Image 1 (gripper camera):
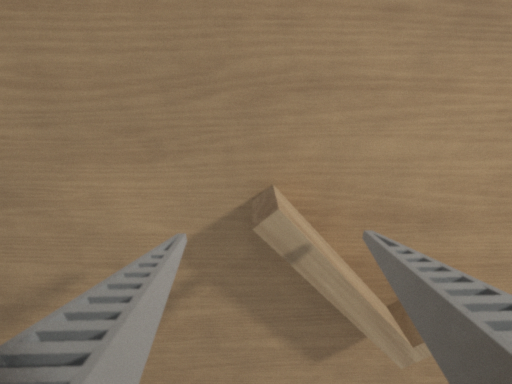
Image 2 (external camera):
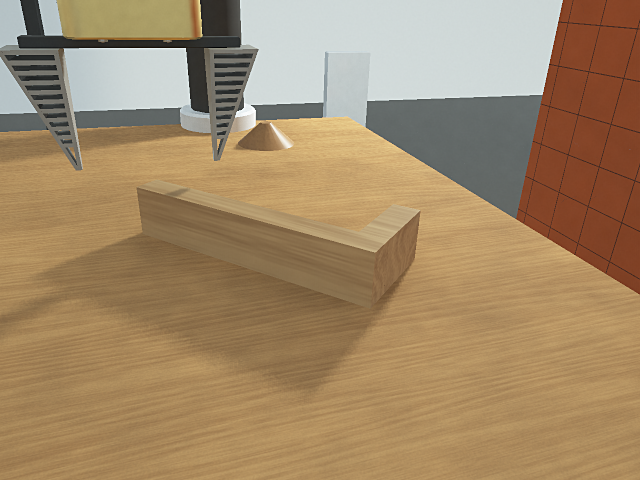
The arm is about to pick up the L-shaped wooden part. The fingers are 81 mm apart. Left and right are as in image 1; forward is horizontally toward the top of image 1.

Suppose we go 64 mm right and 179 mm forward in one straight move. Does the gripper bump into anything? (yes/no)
no
